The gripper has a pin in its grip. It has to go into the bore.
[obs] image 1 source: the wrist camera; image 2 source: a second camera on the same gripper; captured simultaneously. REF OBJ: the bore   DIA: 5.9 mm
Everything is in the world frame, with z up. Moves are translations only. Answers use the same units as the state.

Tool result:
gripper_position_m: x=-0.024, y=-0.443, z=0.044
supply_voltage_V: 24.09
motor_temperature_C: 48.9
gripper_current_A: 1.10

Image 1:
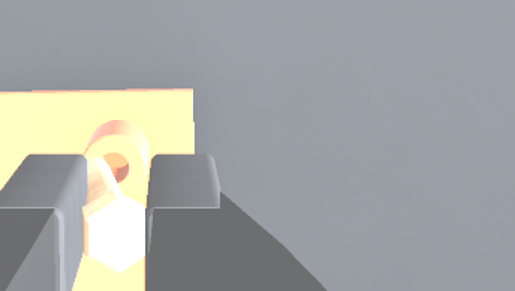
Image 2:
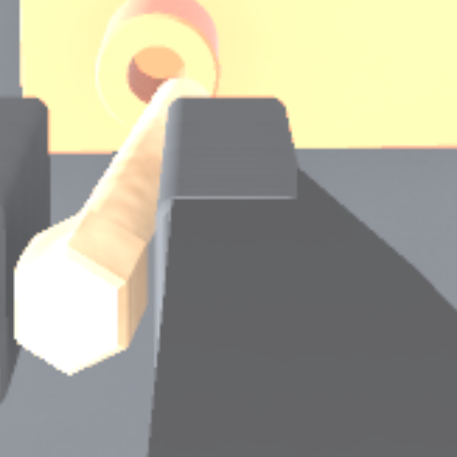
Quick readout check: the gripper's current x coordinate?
-0.024

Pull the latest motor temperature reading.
48.9 C
